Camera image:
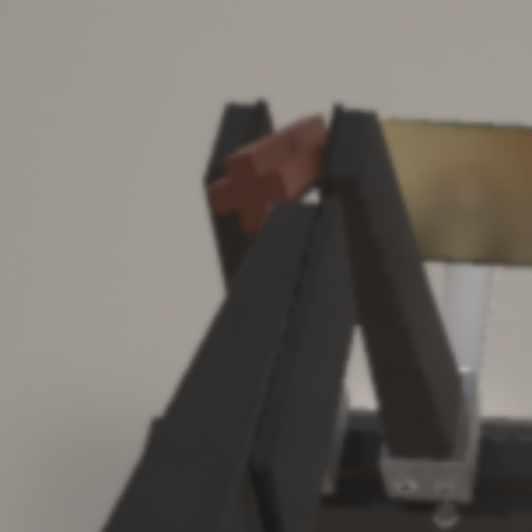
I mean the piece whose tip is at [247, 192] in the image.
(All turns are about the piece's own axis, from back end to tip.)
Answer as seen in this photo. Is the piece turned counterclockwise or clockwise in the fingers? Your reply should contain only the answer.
Counterclockwise
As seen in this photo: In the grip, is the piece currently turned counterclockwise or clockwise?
Counterclockwise
